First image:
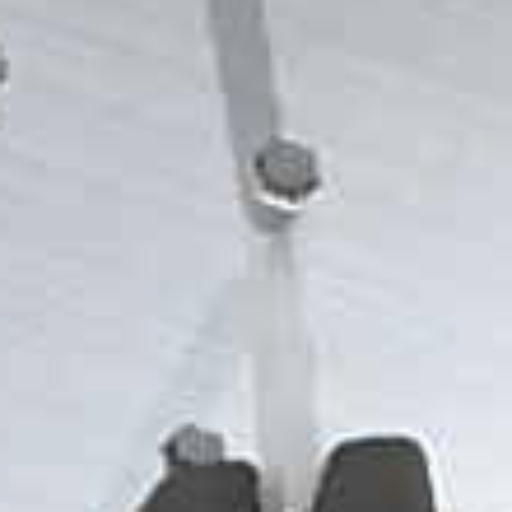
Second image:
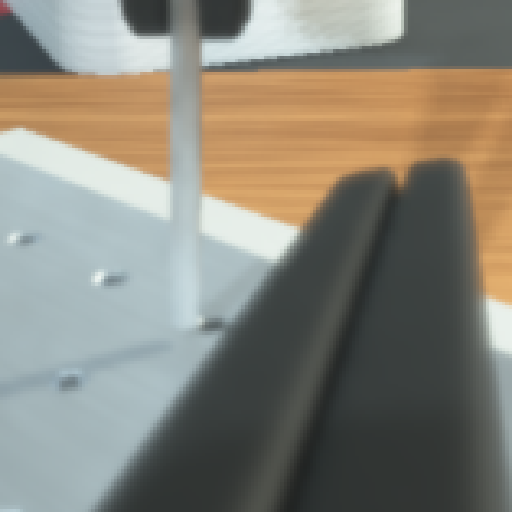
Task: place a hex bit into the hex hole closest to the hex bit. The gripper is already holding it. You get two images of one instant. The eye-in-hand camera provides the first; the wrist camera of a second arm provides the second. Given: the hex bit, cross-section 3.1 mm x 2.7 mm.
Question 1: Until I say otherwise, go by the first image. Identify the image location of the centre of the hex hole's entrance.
(286, 172)
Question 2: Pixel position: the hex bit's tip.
(275, 256)
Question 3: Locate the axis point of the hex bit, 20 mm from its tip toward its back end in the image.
(286, 391)
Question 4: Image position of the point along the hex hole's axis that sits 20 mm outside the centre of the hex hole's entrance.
(243, 261)
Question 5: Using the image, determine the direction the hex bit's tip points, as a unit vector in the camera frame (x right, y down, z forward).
[-0.01, -0.38, 0.92]
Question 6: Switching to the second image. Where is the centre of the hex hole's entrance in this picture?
(214, 324)
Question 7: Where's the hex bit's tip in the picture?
(185, 323)
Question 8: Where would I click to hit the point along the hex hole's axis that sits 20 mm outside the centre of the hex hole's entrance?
(203, 139)
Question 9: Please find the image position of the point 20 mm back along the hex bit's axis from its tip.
(185, 143)
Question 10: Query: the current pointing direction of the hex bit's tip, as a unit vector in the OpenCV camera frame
[-0.05, 0.90, 0.42]
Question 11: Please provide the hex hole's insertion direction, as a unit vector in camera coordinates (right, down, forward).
[0.02, 0.95, 0.30]
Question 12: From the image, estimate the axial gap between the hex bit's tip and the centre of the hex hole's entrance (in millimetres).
1.8 mm
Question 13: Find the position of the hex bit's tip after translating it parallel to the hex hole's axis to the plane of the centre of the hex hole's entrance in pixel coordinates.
(186, 339)
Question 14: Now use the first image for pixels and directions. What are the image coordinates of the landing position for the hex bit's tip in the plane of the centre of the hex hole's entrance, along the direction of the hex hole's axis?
(279, 248)
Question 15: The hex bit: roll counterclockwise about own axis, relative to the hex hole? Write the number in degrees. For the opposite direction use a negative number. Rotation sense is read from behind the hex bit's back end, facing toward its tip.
6.7
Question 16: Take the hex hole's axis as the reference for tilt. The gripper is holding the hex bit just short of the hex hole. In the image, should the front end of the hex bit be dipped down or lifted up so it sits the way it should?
down
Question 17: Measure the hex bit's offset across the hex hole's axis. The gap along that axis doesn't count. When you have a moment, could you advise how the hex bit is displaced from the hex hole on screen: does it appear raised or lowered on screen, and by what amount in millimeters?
Lowered, 4.3 mm
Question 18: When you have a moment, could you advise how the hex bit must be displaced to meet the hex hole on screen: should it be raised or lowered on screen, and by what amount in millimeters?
Raised, 4.3 mm
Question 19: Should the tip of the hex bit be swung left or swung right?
It should be swung right.
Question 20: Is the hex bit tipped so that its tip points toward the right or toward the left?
Its tip points toward the left.
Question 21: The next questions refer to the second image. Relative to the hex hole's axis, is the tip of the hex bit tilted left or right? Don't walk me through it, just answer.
Left
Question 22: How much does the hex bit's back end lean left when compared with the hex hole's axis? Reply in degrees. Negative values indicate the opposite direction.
-3.3
